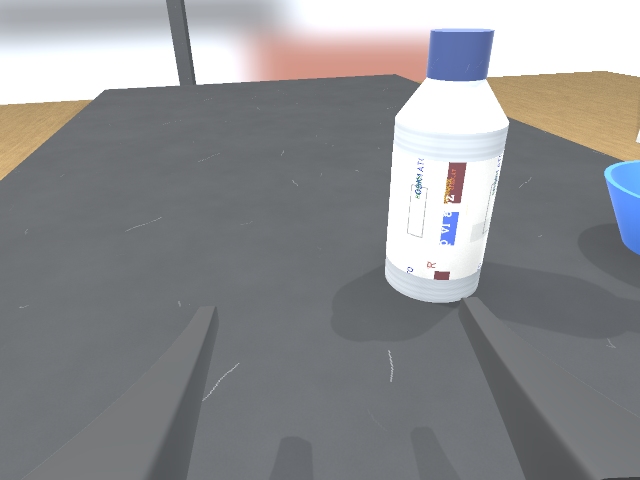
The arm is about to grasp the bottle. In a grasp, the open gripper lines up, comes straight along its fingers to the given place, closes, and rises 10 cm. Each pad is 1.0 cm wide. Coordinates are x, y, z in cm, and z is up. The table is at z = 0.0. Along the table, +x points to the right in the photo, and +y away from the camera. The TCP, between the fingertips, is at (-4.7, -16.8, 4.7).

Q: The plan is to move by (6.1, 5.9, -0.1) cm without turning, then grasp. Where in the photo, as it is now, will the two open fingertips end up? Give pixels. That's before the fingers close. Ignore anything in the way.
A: (370, 236) and (550, 231)

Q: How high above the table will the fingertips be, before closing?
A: 4.6 cm

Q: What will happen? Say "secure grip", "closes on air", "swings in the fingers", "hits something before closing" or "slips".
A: closes on air
